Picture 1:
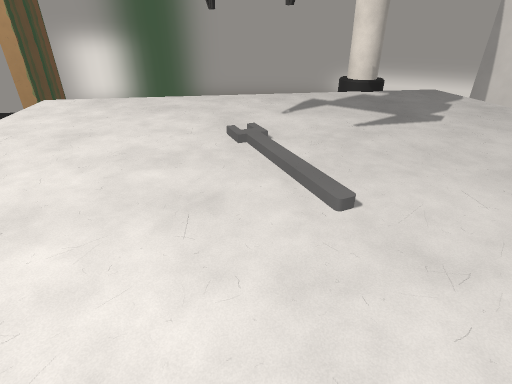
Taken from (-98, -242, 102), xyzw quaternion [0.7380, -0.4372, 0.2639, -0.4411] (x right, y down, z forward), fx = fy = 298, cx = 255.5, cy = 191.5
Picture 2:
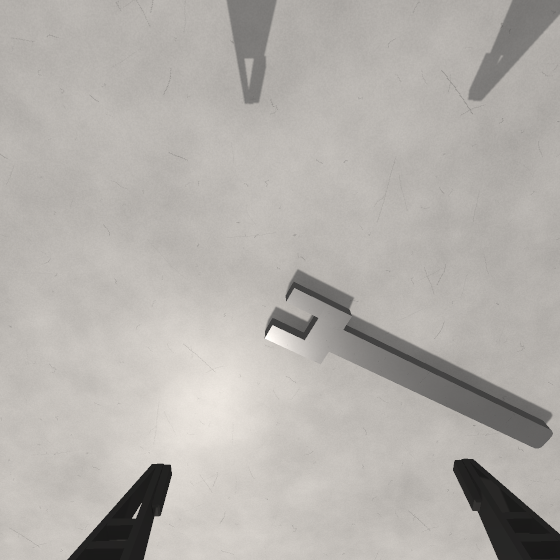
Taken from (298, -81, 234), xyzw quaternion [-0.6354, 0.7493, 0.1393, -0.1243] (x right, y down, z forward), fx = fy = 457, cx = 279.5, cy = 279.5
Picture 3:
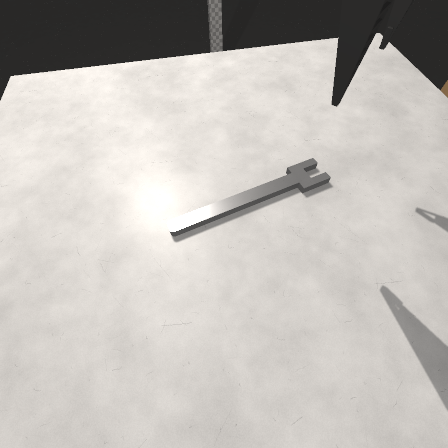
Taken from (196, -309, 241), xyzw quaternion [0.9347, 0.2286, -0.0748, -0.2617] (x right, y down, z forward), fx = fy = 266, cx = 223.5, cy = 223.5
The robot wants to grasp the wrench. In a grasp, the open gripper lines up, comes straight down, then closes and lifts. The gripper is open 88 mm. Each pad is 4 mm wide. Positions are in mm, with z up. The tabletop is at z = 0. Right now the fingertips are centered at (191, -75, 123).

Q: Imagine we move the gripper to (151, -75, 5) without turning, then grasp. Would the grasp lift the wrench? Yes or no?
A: No

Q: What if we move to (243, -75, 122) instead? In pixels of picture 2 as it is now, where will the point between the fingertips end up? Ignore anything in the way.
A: (286, 319)

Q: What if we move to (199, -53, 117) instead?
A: (239, 441)
